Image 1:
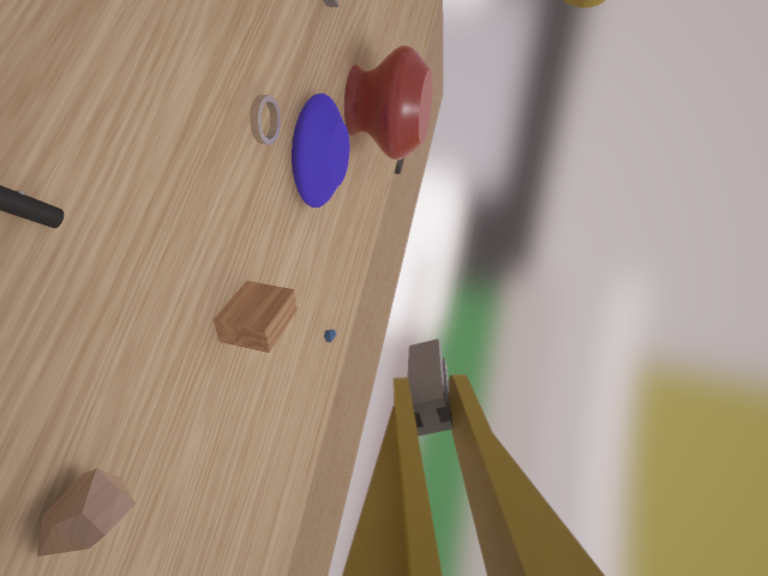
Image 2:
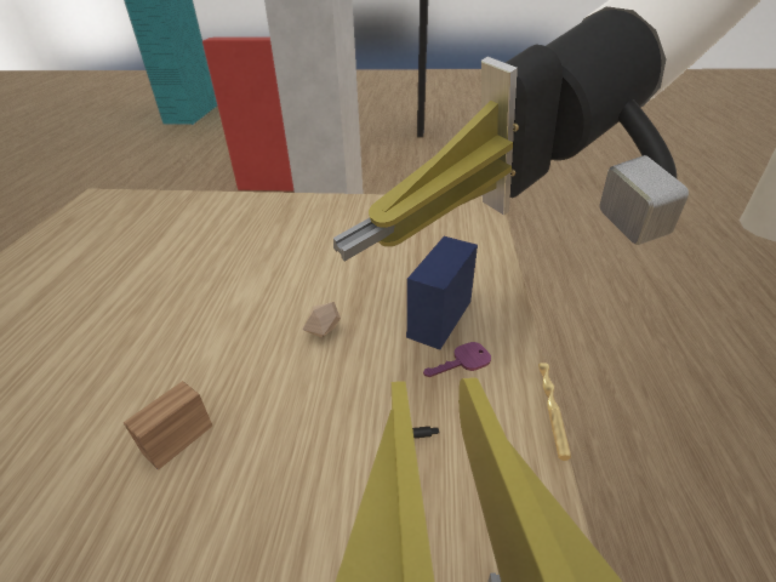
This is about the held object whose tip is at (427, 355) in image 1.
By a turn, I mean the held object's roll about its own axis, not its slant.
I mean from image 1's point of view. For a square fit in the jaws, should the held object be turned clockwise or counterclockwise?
Clockwise
